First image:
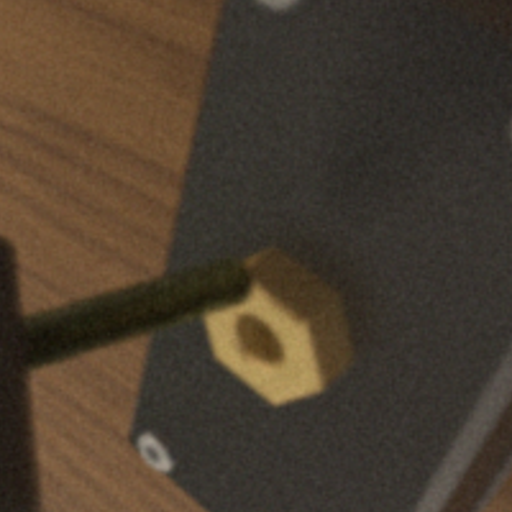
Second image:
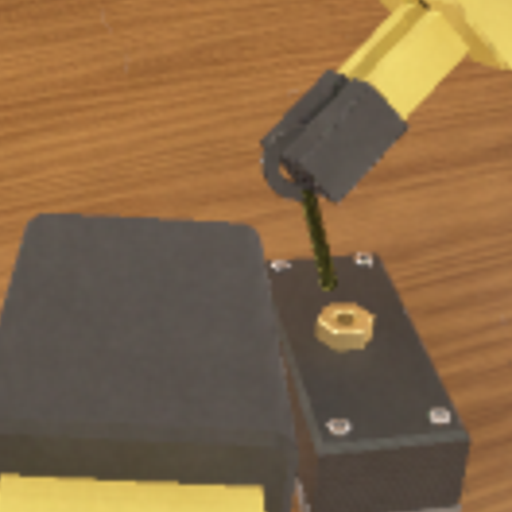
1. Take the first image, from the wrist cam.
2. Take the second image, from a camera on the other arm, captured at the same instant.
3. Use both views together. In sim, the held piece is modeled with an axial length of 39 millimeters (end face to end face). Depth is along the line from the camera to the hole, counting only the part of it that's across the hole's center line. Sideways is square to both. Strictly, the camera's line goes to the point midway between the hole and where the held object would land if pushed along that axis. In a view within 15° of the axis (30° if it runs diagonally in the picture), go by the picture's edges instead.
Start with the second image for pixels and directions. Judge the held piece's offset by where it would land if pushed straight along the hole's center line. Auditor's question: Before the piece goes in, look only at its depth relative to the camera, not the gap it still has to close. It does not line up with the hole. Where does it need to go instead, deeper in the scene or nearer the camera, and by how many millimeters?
Nearer the camera, 7.8 mm
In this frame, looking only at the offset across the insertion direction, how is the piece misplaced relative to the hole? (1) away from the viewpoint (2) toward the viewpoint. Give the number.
1
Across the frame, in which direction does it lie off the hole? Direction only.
left
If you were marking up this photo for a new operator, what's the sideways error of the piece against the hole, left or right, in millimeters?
Left, 4.0 mm
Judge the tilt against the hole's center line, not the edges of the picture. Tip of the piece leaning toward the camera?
Yes
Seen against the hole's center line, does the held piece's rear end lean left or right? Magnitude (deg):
16° left
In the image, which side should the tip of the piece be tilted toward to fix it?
Left
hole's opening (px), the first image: [255, 342]
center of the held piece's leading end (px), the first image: [237, 279]
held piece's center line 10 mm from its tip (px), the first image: [135, 311]
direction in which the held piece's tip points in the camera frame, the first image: [0.86, -0.20, 0.47]
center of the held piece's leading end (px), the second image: [330, 287]
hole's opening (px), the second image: [345, 317]
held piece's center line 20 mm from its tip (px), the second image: [310, 206]
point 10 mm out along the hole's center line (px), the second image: [348, 279]
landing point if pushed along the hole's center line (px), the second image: [329, 297]
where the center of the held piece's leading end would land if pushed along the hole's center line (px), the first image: [259, 262]
